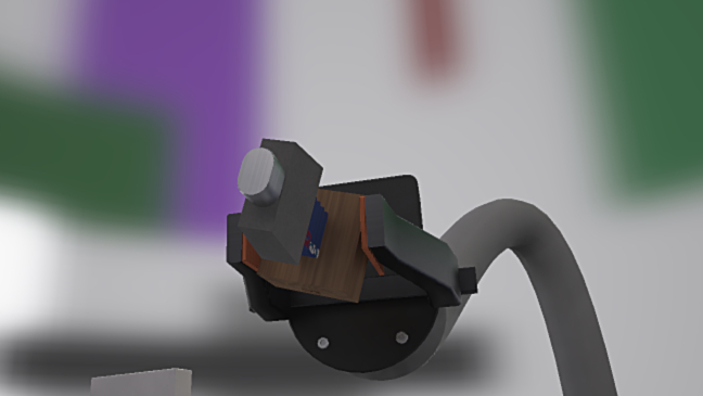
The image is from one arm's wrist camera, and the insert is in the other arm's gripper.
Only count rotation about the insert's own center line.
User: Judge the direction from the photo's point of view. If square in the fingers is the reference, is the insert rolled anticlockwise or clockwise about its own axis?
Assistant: clockwise

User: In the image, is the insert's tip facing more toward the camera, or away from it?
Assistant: toward

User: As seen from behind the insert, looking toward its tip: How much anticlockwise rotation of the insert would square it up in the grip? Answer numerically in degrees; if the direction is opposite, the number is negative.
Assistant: -16
